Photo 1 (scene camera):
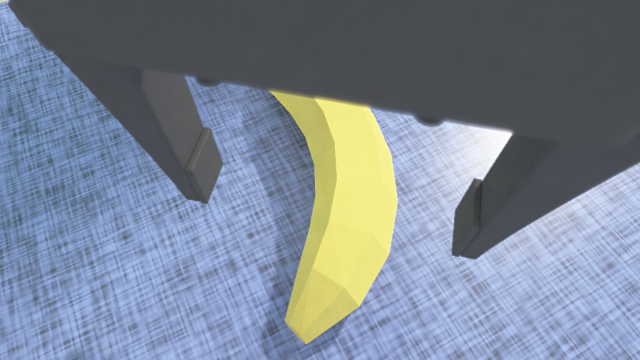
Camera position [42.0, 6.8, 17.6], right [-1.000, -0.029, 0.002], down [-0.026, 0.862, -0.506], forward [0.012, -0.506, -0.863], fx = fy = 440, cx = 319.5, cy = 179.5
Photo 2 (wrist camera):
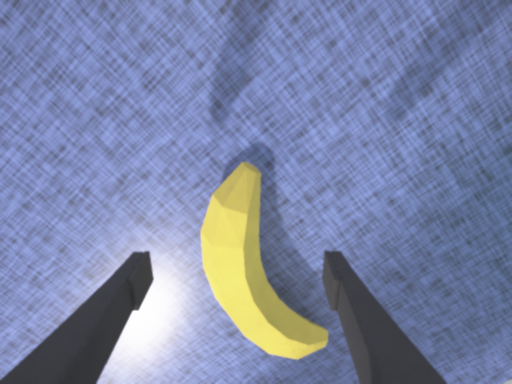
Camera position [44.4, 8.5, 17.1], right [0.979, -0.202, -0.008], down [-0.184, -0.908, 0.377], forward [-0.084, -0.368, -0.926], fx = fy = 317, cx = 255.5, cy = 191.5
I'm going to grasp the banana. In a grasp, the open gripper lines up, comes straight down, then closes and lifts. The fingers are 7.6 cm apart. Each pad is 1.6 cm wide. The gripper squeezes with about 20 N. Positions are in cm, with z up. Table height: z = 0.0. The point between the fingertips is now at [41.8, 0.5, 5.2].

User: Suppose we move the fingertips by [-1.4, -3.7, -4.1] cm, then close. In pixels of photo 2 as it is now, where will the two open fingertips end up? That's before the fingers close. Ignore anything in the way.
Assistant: [171, 279] and [295, 279]

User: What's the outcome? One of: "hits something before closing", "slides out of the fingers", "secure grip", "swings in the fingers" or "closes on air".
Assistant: secure grip

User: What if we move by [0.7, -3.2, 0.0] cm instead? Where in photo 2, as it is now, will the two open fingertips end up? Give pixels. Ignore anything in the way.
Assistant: [187, 318] and [345, 318]

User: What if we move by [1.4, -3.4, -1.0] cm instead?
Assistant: [205, 303] and [354, 303]
